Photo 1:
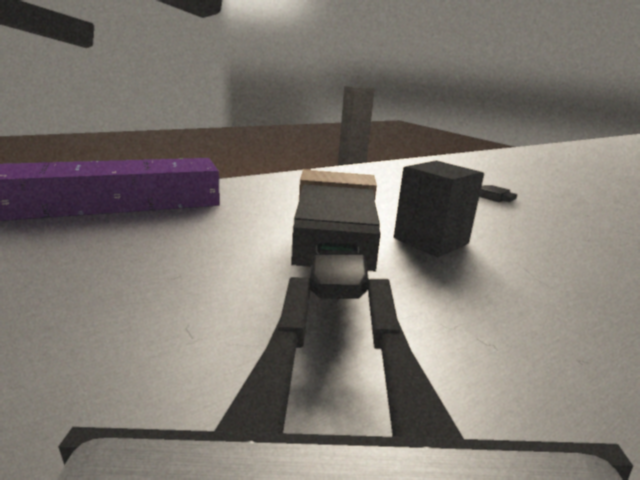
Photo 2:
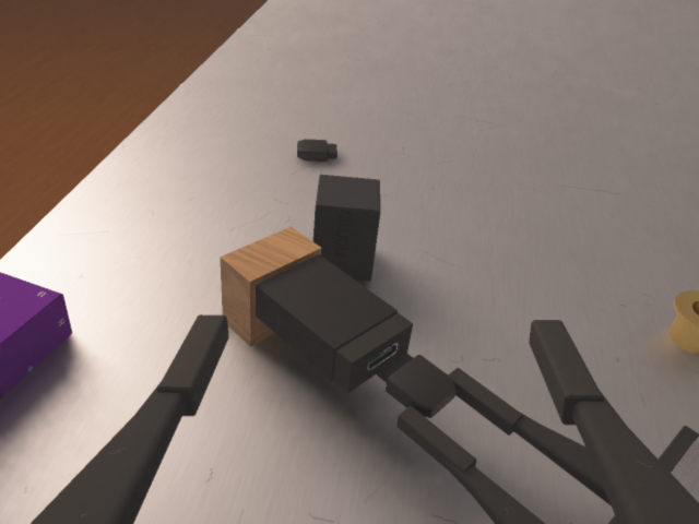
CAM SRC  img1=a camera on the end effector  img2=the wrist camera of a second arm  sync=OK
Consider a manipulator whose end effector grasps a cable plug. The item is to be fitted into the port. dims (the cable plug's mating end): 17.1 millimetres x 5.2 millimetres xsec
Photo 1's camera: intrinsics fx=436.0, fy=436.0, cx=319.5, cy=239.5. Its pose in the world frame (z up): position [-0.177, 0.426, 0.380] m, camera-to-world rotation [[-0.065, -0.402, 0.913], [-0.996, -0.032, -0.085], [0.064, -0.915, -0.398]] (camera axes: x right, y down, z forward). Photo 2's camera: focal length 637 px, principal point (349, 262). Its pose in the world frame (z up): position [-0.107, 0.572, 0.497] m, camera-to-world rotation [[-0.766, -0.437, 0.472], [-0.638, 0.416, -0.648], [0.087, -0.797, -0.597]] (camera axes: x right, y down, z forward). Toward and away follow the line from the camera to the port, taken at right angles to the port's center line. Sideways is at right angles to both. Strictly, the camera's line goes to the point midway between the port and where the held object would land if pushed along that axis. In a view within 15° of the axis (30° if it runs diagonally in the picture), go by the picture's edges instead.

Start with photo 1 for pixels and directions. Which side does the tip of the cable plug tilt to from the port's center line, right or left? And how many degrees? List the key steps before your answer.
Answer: Tip at (338, 255)
20 mm back along its center line: (339, 278)
If it were straight, that would be at (338, 278)
The difference has a component of 0.9 px right
At about 2.61 px/mm, that's 0.9 / 2.61 = 0.3 mm
Its back end leans asin(0.3 / 20) = 1° that way, so its tip points left
=> 1° left
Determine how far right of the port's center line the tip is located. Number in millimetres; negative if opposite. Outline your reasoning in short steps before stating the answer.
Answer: Tip at (338, 255), port at (337, 249)
Gap along the axis ≈ 3.7 mm
Pushed straight in, it lands at (338, 252)
Its miss has a component of 1.3 px right
Scale that way ≈ 2.31 px/mm
Offset = 1.3 / 2.31 = 0.6 mm
=> 0.6
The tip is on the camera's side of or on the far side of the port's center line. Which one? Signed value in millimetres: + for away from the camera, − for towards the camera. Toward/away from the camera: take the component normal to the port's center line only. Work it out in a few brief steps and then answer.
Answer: Photo 1: tip at (338, 255), port at (337, 249)
Photo 2: tip at (389, 362), port at (382, 356)
Let g be the gap along the axis, d the offset away from photo 1's camera, and s the offset to the right in photo 1
s ≈ 0.6 mm
In photo 1 it looks 2.5 mm out along the axis: 0.42 g + 0.91 d = 2.5
In photo 2 it looks 3.8 mm out along the axis: 0.9 g + 0.35 d + 0.25 s = 3.8
Solving: g = 3.6 mm, d = 1.1 mm
=> 1.1
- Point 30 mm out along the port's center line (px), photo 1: (336, 283)
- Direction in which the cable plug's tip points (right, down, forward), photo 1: [0.03, -0.41, 0.91]
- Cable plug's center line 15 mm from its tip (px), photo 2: (416, 382)
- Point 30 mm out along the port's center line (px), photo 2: (436, 397)
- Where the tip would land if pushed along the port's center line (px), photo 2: (383, 357)
